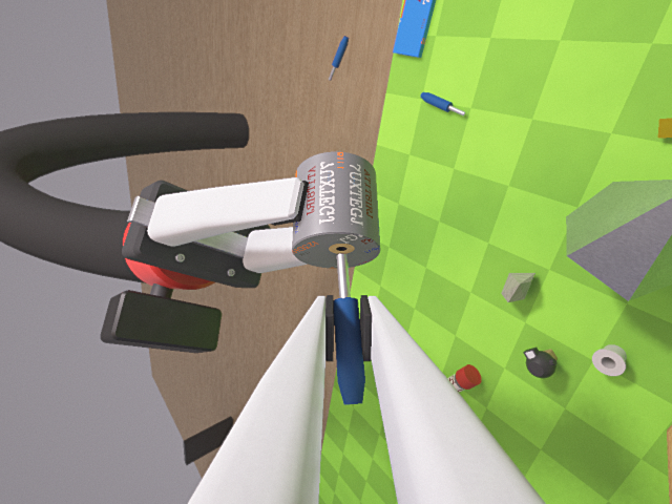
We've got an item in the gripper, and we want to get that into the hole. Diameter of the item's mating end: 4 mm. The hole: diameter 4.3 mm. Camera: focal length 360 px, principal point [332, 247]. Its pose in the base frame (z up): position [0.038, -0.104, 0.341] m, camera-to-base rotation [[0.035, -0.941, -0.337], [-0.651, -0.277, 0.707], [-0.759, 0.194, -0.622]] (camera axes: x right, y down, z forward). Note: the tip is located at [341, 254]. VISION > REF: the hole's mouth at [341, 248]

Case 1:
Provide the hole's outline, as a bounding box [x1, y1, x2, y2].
[336, 246, 347, 250]

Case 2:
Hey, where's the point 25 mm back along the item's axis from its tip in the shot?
[346, 320]

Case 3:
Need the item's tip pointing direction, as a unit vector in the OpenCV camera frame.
[-0.06, -0.92, 0.40]

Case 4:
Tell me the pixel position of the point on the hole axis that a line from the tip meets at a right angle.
[341, 257]

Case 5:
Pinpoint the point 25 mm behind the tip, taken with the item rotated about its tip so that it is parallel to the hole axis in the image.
[342, 320]

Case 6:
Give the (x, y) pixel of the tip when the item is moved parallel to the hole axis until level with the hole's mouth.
[341, 245]

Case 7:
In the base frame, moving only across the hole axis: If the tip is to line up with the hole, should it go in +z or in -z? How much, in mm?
1.5 mm -z

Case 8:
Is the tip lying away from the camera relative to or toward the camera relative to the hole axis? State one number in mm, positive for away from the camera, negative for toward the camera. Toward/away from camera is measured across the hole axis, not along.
-3.1

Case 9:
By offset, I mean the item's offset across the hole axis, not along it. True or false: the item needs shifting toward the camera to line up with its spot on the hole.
False

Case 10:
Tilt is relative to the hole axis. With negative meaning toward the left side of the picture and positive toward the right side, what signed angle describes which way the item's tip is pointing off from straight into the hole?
-4°

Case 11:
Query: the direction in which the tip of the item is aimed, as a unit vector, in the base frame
[0.73, 0.58, -0.38]

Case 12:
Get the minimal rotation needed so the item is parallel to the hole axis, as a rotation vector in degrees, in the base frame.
[-2, 2, -1]
